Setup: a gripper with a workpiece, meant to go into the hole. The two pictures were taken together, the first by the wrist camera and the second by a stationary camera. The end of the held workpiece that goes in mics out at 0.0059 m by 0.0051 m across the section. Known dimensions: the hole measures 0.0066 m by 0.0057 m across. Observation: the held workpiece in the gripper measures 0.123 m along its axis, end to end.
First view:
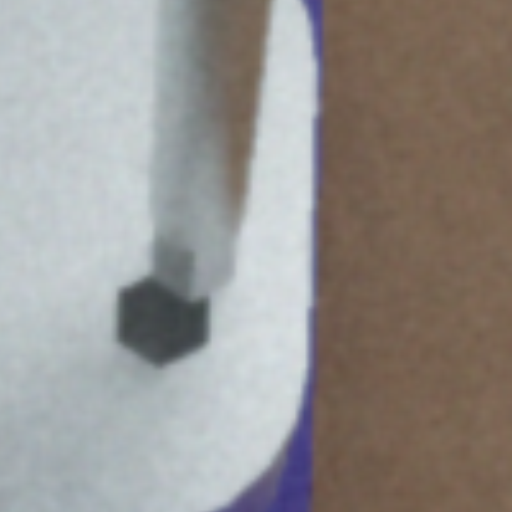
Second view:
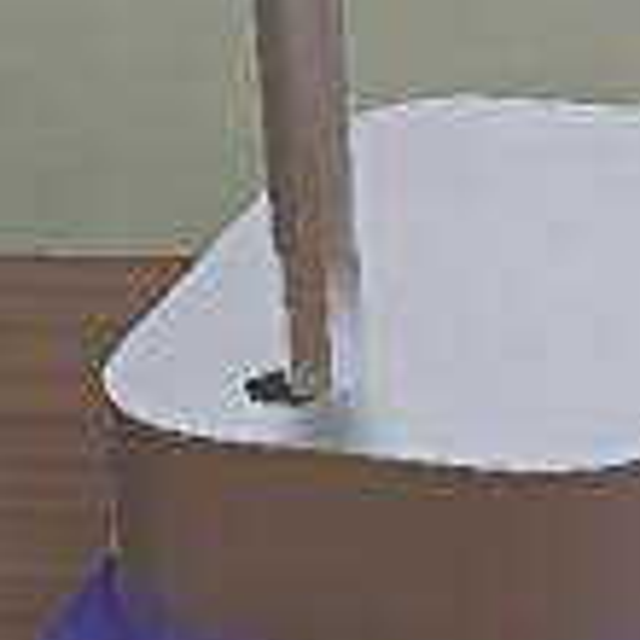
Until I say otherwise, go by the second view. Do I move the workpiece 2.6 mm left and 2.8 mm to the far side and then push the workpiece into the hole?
Not yet. Tilt the workpiece's back end 2° to the near side, pivoting on its tip. Then make that move, and push it straight in.
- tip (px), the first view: [193, 259]
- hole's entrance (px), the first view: [162, 318]
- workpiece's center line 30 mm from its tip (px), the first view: [209, 71]
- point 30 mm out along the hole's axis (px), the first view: [188, 121]
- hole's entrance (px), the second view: [289, 387]
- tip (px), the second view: [327, 383]
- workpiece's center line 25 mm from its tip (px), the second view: [300, 29]
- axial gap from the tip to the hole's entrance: 1.4 mm
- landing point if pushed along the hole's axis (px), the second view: [328, 402]
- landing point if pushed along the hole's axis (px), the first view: [192, 267]
